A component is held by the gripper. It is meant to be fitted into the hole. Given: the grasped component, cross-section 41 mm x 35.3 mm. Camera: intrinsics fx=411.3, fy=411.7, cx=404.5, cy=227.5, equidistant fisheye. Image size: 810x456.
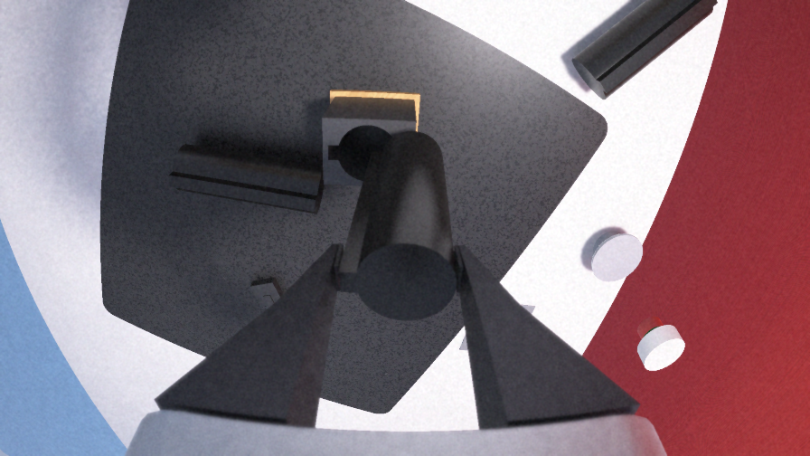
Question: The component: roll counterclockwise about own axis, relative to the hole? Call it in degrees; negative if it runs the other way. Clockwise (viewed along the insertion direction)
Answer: +2
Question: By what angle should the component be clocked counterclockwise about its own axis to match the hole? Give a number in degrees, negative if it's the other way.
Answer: -2
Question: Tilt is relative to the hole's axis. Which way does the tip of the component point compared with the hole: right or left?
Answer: Right
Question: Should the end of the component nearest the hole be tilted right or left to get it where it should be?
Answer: left
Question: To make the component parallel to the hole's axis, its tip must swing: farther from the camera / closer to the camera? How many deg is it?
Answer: 0°
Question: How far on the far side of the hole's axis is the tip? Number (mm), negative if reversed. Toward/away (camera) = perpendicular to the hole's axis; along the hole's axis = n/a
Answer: 0.0
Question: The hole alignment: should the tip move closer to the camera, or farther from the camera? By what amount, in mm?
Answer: 0.0 mm
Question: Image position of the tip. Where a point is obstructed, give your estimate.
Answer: (412, 159)
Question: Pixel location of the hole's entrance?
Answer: (367, 154)
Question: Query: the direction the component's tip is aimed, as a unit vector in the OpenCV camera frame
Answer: [0.04, -0.54, 0.84]
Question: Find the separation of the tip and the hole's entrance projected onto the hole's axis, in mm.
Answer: 3.7 mm
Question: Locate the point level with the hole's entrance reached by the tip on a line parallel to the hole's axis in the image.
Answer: (412, 157)
